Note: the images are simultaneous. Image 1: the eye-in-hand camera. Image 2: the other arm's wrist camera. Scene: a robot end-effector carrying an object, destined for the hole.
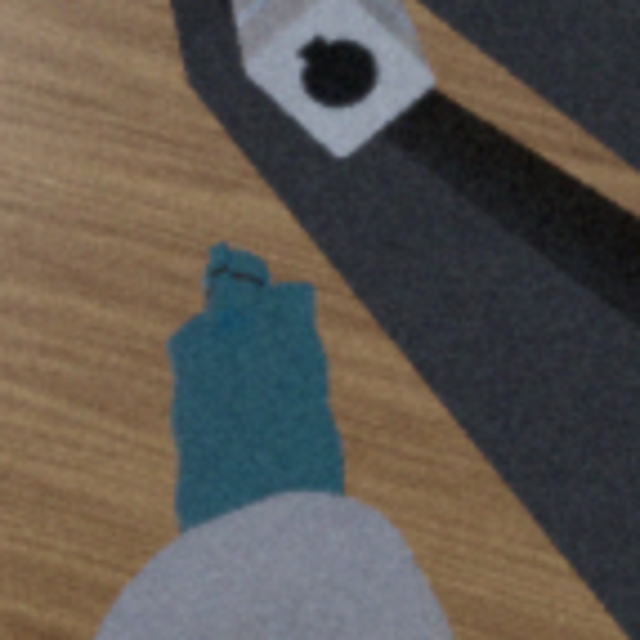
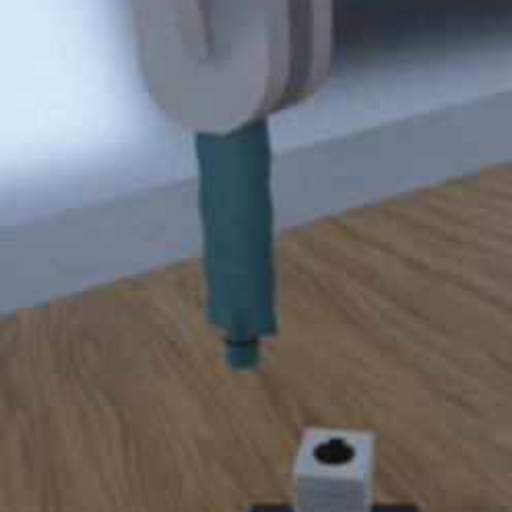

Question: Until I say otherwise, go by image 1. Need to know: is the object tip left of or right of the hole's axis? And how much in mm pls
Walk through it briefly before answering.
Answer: Leading end at (235, 276), hole at (339, 74)
Gap along the axis ≈ 12.4 mm
Pushed straight in, it lands at (220, 177)
Its miss has a component of 138.7 px left
Scale that way ≈ 14.37 px/mm
Offset = 138.7 / 14.37 = 9.7 mm
So: 9.7 mm left
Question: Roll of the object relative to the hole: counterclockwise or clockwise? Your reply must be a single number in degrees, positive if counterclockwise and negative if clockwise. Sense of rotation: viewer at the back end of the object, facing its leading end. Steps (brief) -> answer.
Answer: Across its leading end, its midline runs from (205, 289) to (266, 263)
Matched to the hole, that would run from (211, 296) to (260, 256)
So it's rolled about 17° clockwise
So: -17
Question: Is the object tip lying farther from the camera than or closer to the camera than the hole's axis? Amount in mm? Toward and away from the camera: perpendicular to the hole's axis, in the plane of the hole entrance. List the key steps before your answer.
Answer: Image 1: leading end at (235, 276), hole at (339, 74)
Image 2: leading end at (243, 360), hole at (334, 453)
Let g be the gap along the axis, d the offset away from image 1's camera, and s the offset to the right in image 1
s ≈ -9.6 mm
In image 1 it looks 10.7 mm out along the axis: 0.48 g + 0.88 d + 0.07 s = 10.7
In image 2 it looks 11.1 mm out along the axis: 0.83 g - 0.43 d - 0.36 s = 11.1
Solving: g = 12.4 mm, d = 6.2 mm
So: 6.2 mm farther
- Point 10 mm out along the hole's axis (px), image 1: (361, 146)
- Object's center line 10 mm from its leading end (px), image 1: (246, 369)
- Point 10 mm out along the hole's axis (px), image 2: (334, 384)
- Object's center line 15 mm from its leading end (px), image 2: (237, 248)
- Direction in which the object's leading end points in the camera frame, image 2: [0.01, 0.95, 0.31]
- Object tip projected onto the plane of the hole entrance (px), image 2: (246, 446)
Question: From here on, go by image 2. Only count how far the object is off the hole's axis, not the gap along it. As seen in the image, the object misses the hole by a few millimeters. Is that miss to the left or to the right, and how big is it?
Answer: To the left, 11.2 mm
